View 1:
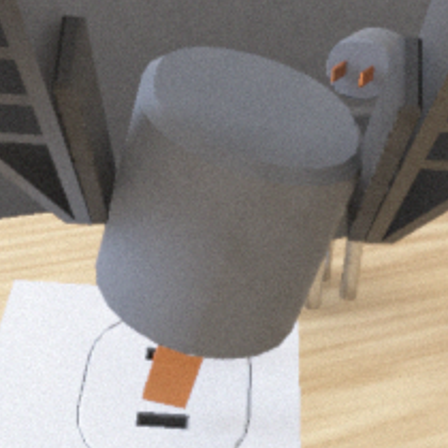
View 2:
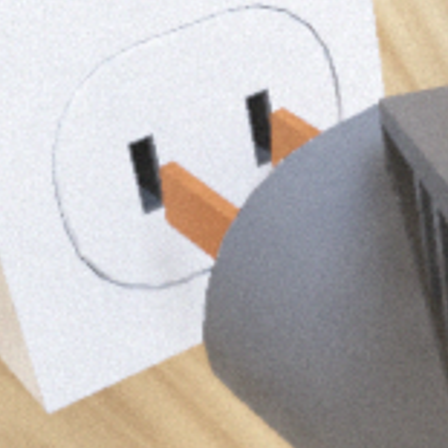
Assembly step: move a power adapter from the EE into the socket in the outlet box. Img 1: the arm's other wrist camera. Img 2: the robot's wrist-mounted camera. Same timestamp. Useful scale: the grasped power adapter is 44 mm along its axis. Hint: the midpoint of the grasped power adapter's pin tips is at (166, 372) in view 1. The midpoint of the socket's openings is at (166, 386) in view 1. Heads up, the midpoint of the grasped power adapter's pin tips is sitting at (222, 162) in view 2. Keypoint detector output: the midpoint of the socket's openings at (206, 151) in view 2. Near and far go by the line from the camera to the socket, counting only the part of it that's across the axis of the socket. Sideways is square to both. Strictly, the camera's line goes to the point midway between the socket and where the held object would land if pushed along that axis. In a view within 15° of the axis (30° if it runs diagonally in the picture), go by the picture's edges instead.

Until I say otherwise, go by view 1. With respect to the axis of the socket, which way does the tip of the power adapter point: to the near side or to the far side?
Near side
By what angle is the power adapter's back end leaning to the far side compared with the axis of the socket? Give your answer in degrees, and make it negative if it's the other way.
6
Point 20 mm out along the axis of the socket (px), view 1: (167, 287)
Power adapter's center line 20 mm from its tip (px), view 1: (202, 264)
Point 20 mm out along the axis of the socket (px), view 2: (323, 218)
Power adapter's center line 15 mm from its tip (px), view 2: (330, 238)
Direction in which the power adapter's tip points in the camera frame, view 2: [-0.59, -0.49, 0.64]
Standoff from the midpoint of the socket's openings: 3 mm
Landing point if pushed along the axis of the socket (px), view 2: (204, 151)
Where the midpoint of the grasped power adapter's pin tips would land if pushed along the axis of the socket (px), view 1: (166, 387)
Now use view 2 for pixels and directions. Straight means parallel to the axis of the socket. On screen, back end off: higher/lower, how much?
Lower, 4°
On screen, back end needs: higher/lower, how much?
Higher, 4°
